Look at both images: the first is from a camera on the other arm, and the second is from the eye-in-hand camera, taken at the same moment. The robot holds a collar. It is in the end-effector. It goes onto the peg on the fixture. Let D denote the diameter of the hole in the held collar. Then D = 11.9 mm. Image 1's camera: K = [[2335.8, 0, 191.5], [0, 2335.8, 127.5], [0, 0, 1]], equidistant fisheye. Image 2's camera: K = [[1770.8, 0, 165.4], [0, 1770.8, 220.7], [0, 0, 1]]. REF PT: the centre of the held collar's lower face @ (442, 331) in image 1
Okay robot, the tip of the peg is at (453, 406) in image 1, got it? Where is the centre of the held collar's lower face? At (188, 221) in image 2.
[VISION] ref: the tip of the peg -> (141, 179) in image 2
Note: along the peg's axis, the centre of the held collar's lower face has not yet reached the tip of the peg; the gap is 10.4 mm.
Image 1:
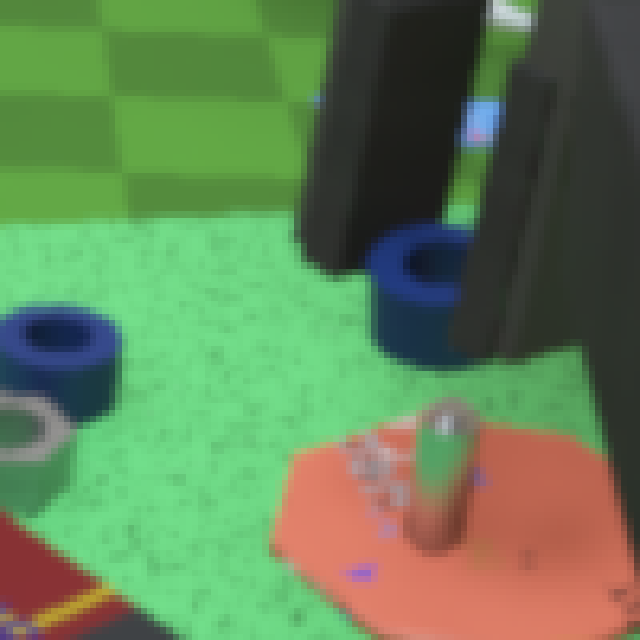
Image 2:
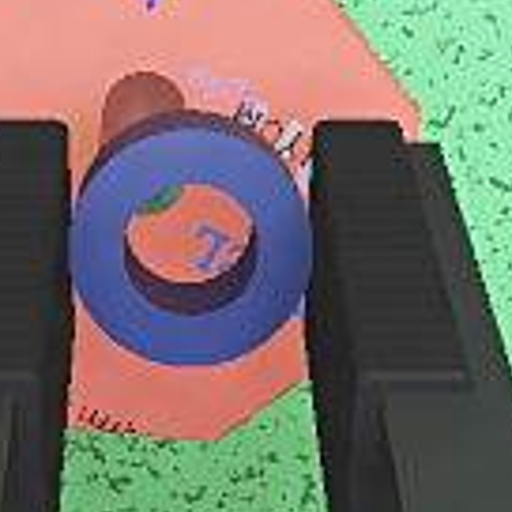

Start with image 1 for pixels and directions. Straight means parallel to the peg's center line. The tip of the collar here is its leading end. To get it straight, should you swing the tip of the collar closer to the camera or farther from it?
closer
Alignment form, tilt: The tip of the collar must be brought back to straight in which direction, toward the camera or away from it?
The tip must be brought back 6° toward the camera.
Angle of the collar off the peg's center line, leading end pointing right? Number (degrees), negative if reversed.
6
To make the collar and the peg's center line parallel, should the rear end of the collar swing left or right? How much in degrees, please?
6° right
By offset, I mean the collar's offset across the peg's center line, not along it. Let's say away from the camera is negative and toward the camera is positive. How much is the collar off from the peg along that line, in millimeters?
-3.3 mm
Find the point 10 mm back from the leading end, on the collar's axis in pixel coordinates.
(443, 273)
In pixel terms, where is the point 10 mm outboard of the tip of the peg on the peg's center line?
(462, 347)
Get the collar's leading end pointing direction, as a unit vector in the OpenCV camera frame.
[0.04, 0.87, 0.49]
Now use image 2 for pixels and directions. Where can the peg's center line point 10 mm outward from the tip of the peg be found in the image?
(140, 214)
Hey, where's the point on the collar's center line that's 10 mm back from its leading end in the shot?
(190, 245)
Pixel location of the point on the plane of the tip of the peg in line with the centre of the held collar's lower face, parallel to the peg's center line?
(187, 184)
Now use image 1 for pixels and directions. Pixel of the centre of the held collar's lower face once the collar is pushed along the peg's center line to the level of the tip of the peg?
(433, 392)
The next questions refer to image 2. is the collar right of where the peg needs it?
yes
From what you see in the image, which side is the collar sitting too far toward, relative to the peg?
The right
